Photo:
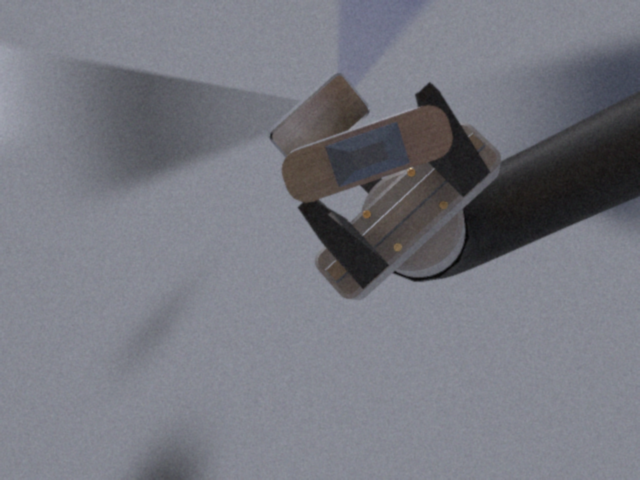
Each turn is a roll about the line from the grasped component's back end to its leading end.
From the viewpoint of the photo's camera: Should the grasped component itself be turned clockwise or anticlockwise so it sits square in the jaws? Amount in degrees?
24.6° anticlockwise

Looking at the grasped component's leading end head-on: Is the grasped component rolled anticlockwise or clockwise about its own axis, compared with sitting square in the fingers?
Clockwise

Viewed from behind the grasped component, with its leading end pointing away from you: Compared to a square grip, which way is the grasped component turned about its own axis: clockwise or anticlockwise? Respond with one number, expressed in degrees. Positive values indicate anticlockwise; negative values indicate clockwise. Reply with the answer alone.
24.6
